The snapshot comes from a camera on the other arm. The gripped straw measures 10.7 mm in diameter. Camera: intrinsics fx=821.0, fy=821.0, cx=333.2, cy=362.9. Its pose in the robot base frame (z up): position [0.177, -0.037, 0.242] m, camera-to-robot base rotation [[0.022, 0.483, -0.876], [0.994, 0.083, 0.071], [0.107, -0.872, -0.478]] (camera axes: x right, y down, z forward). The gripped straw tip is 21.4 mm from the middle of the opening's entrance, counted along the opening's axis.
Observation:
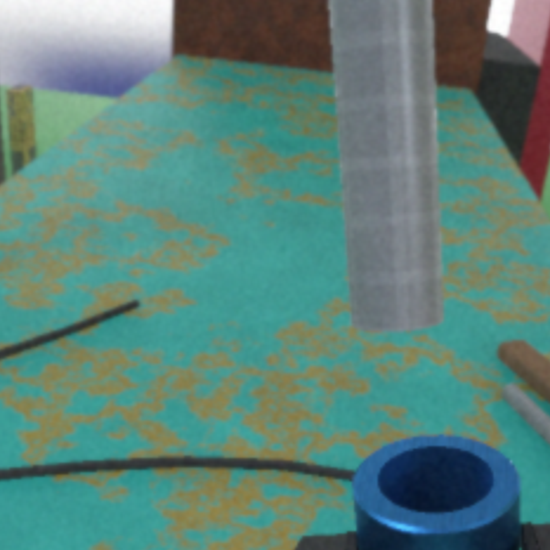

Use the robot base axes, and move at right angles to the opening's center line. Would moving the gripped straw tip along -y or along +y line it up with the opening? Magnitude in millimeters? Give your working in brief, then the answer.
Move right ≈ 3.6 mm, along [0.08, 0.98, 0.20]
Move farther from the camera ≈ -0.9 mm, along [-1.00, 0.09, -0.02]
y: 3.6 × 0.98 + -0.9 × 0.09 = 3.4 mm
Answer: +y, 3.4 mm
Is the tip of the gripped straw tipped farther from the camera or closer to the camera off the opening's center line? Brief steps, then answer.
If it were straight, the gripped straw would be seen about 66° from end-on
It's seen about 78° from end-on
Its tail end leans 78 - 66 = 12° farther from the camera, so its tip points closer to the camera
Answer: closer
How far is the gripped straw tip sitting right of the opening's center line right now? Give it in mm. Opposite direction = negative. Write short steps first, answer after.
Tip at [397, 321], opening at [435, 477]
Gap along the axis ≈ 21.4 mm
Pushed straight in, it lands at [406, 474]
Its miss has a component of 28.6 px left
Scale that way ≈ 7.94 px/mm
Offset = 28.6 / 7.94 = 3.6 mm
Answer: -3.6
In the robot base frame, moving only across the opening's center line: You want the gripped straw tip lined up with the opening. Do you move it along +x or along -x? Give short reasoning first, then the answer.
Move right ≈ 3.6 mm, along [0.08, 0.98, 0.20]
Move farther from the camera ≈ -0.9 mm, along [-1.00, 0.09, -0.02]
x: 3.6 × 0.08 + -0.9 × -1.0 = 1.2 mm
Answer: +x
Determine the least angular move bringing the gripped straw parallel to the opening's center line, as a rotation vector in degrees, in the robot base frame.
[1, 12, 2]
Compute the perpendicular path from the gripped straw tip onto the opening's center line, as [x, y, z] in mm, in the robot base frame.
[1.2, 3.4, 0.7]
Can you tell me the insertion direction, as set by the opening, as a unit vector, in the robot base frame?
[0.04, 0.19, -0.98]
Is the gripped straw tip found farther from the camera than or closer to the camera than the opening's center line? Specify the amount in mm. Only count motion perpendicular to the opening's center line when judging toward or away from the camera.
farther, 0.9 mm
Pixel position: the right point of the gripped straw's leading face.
[444, 318]
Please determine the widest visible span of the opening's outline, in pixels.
116 px
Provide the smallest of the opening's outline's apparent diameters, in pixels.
67 px
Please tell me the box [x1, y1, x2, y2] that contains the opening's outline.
[377, 446, 493, 513]
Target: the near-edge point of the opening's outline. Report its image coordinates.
[437, 513]
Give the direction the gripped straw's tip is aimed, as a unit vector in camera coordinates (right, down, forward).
[0.07, 0.97, 0.25]
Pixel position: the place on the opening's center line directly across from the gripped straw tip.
[428, 322]
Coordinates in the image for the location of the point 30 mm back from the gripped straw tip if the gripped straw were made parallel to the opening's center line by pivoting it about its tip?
[381, 45]
